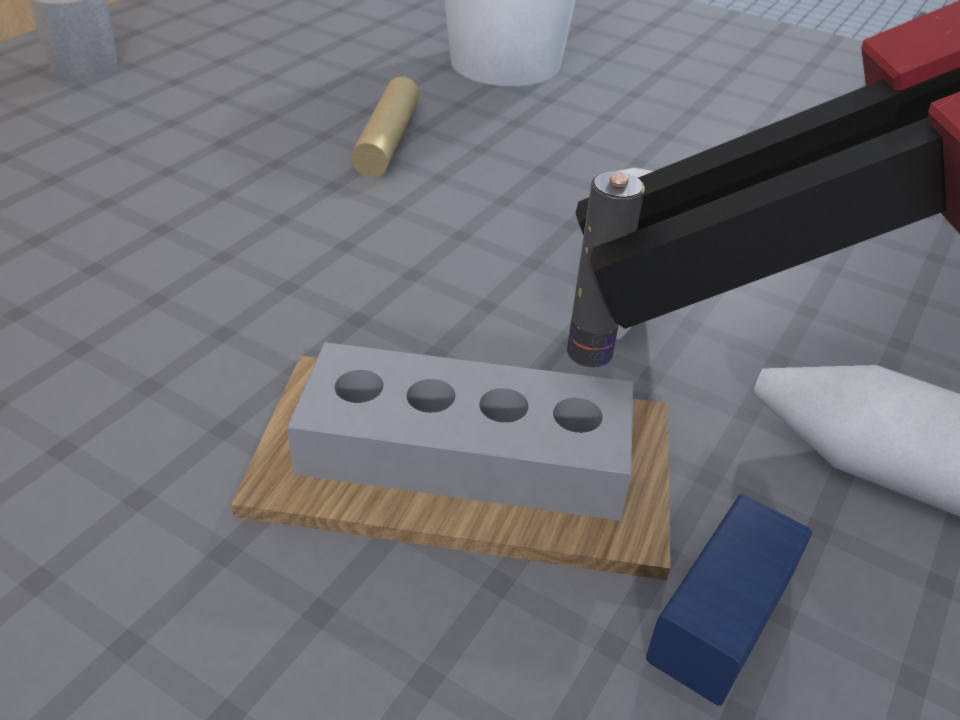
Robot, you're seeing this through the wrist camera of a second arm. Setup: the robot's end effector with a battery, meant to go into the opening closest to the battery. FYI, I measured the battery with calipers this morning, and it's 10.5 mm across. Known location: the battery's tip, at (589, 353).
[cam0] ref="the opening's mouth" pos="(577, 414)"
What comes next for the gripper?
It's lined up and straight, so slide it straight in.
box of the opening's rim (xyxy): [553, 397, 602, 432]
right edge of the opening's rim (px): (602, 418)
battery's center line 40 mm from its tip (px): (615, 201)
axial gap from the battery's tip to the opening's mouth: 19.7 mm
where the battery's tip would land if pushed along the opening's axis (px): (579, 414)
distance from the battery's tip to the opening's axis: 0.5 mm
